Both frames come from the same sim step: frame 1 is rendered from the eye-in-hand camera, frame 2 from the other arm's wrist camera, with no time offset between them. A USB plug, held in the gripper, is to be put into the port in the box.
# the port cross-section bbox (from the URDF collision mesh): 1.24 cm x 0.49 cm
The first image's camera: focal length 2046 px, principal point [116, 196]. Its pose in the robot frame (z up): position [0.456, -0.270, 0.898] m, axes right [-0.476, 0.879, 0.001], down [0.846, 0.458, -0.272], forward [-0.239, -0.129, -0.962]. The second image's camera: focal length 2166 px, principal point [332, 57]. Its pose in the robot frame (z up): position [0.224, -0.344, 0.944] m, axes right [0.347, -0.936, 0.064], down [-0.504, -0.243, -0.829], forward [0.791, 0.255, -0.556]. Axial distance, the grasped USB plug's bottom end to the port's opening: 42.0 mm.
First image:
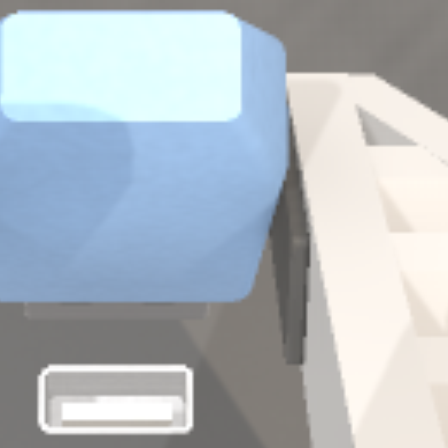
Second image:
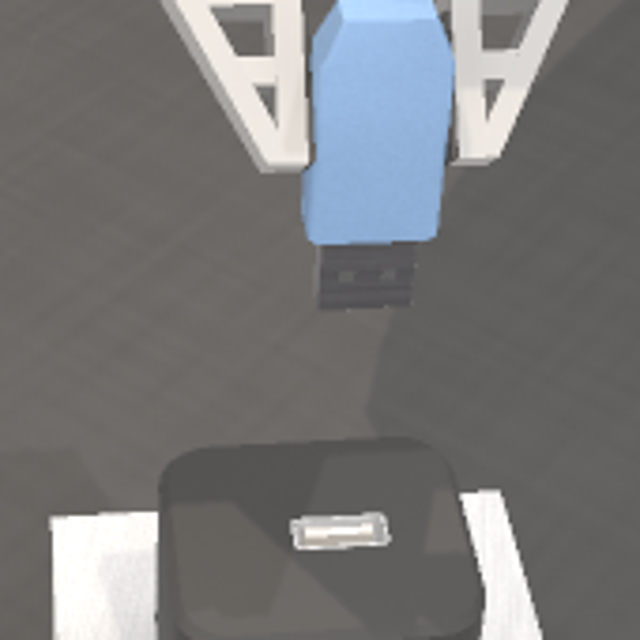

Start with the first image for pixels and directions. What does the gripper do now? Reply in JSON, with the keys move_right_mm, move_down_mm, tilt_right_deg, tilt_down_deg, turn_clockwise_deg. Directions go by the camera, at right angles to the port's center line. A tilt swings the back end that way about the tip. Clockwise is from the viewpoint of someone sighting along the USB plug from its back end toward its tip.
{"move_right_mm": 0.0, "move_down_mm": 0.0, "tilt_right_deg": 0, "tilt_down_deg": 0, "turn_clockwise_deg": 0}
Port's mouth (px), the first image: [116, 399]
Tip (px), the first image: [116, 286]
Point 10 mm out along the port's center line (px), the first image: [116, 377]
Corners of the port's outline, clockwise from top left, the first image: [45, 371], [187, 371], [188, 427], [45, 427]
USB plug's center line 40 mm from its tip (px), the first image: [120, 94]
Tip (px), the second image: [362, 298]
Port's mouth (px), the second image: [340, 531]
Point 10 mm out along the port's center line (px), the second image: [345, 479]
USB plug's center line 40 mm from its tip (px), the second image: [385, 36]
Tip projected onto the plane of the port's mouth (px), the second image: [340, 531]
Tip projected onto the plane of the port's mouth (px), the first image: [116, 399]
